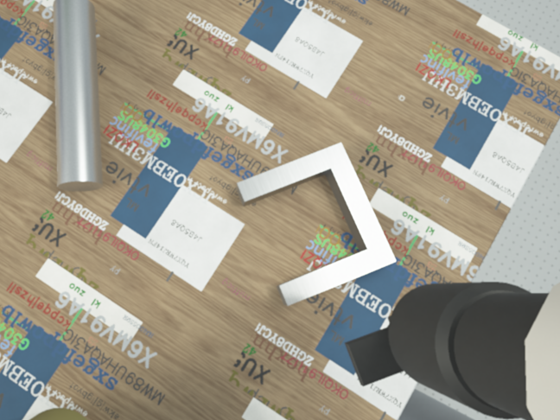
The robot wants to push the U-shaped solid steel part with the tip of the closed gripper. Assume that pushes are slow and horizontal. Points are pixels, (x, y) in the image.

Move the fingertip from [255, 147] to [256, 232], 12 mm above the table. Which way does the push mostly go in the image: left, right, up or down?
down

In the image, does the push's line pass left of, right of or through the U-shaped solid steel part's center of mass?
Left of it

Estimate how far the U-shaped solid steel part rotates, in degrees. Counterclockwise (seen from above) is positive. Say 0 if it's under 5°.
30
